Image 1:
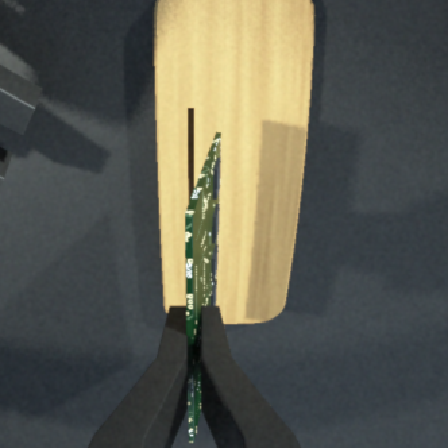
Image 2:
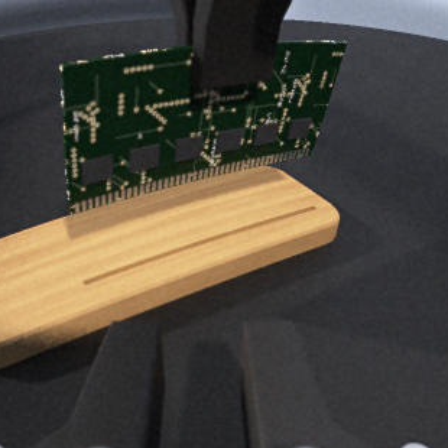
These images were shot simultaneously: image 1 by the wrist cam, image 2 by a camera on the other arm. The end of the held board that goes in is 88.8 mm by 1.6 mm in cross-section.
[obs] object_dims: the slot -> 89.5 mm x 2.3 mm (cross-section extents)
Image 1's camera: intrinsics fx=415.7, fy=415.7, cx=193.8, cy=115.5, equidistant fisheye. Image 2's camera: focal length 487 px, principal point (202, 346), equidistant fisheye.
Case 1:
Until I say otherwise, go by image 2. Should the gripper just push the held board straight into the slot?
No. Tilt the held board's rear end 6° left and 8° away from the camera, pivoting on its leading end. Shift the held board 3.4 mm right and 7.5 mm toward the camera. Then guide it straight in.
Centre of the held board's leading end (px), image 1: (215, 257)
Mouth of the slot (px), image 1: (191, 225)
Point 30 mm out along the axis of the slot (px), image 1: (190, 277)
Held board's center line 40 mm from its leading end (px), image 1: (194, 348)
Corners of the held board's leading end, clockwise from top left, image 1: (216, 138), (221, 139), (214, 341), (210, 340)
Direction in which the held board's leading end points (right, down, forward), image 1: [0.18, -0.30, 0.94]
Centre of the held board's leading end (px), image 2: (204, 177)
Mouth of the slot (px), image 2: (213, 238)
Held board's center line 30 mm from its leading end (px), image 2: (218, 93)
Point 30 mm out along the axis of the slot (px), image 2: (217, 154)
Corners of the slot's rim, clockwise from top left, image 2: (86, 279), (310, 206), (314, 209), (89, 283)
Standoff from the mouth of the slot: 18.5 mm
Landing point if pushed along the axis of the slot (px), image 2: (203, 225)
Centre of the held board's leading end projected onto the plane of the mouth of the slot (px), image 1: (213, 228)
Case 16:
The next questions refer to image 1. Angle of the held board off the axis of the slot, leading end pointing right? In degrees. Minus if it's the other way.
10
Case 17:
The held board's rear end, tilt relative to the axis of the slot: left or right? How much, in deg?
Left, 10°
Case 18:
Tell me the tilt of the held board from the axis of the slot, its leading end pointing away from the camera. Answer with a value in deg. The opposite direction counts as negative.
0
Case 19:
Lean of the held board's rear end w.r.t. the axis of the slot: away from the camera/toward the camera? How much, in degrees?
0°
